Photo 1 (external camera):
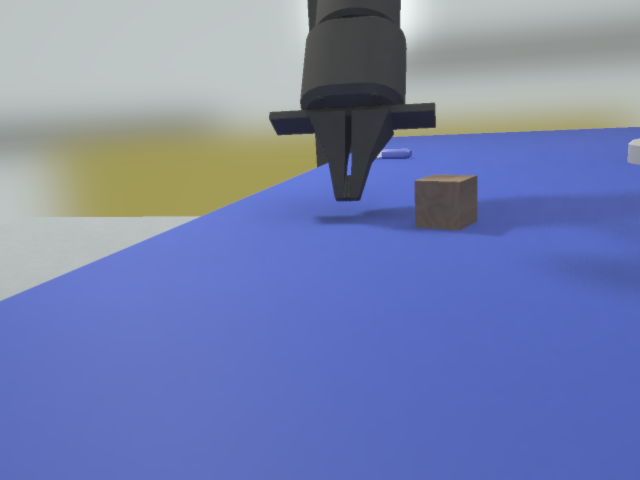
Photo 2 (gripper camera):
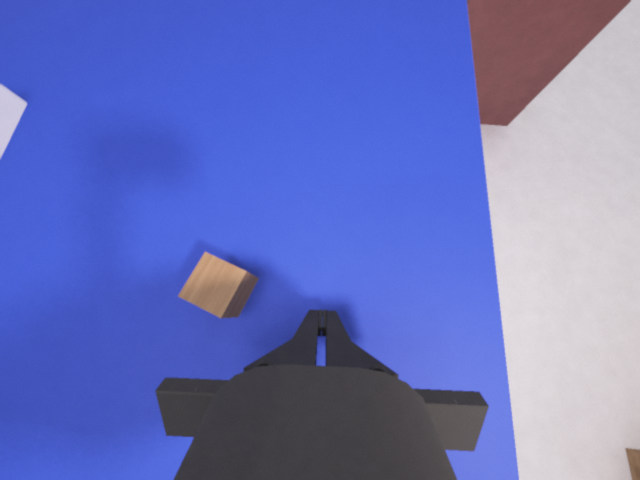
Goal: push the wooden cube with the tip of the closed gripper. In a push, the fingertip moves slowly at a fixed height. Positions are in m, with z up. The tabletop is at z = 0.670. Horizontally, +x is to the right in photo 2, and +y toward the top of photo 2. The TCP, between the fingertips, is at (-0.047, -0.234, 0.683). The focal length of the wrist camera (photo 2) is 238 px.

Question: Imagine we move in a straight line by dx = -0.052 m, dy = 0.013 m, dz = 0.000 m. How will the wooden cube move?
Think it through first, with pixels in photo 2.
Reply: The push goes from (322, 313) to (233, 289).
In photo 2, it goes mostly left.
The center of mass is at (222, 286).
The push's line passes through the center of mass.
Pushing left, through the center of mass, slides it with almost no turn.
Answer: It slides along with almost no turn.
